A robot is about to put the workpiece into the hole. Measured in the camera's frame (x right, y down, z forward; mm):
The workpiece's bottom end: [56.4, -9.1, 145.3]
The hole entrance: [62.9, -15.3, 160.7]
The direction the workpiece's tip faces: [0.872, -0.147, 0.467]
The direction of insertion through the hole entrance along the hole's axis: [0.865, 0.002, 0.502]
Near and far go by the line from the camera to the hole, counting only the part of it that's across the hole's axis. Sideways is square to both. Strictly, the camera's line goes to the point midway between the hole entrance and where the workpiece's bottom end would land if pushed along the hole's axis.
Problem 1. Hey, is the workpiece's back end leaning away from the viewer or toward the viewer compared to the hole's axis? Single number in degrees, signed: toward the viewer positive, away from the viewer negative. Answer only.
-0.9
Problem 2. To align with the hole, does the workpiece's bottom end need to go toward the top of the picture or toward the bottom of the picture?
Up
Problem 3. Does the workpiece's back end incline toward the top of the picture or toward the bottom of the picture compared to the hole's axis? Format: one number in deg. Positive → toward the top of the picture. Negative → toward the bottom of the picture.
-8.8
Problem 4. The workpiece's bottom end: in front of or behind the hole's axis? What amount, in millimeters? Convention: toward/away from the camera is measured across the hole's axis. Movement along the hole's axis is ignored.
11 mm in front
